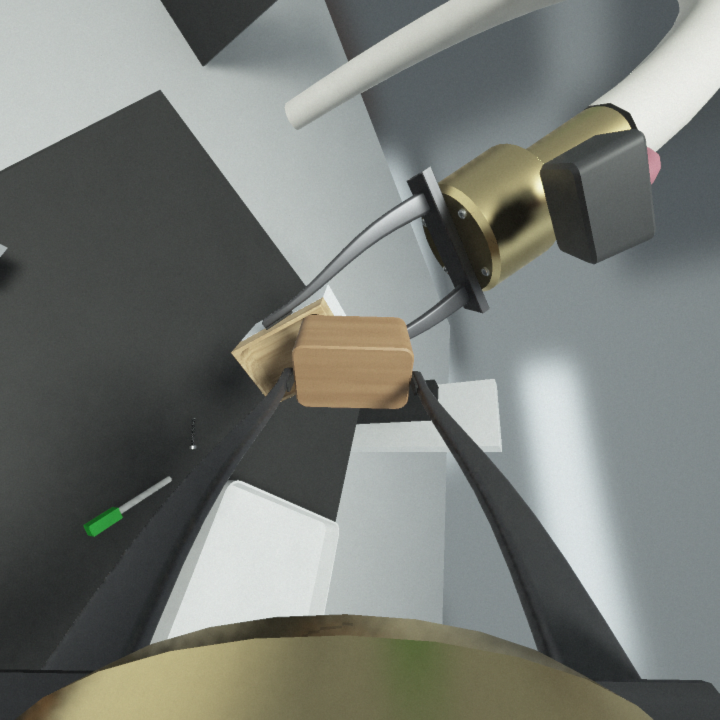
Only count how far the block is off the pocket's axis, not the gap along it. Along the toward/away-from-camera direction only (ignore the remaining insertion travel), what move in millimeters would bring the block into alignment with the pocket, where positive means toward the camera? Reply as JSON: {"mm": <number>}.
{"mm": -18.5}
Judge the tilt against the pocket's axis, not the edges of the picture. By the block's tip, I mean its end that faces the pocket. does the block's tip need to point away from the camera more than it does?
yes
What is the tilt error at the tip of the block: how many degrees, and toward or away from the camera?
9° toward the camera
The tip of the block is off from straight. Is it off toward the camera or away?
toward
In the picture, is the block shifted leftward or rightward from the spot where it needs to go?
It's shifted rightward.
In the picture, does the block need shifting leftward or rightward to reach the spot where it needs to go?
It needs shifting leftward.
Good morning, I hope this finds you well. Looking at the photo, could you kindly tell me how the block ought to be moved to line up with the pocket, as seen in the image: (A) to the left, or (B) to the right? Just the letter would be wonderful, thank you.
A
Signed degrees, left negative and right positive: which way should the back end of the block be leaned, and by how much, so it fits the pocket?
-2°
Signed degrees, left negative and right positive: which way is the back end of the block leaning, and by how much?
+2°
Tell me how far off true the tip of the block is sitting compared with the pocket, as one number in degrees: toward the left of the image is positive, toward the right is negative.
2°
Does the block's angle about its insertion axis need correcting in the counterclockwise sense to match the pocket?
Yes.
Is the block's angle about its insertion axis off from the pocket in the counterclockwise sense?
No.
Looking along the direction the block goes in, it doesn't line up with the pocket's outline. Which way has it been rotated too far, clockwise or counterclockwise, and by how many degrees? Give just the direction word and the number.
clockwise 30
